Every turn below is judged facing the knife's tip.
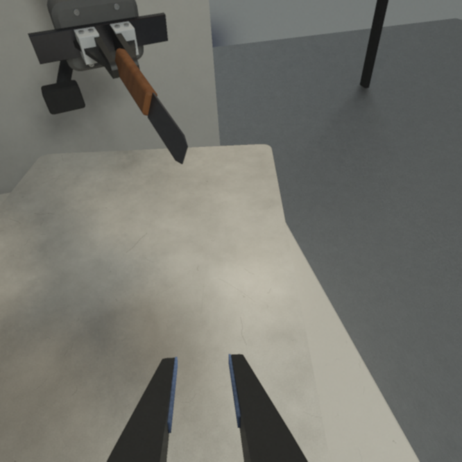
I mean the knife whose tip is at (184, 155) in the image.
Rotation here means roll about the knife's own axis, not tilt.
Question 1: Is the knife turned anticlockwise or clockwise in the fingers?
Clockwise

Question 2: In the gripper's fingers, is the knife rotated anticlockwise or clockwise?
Clockwise
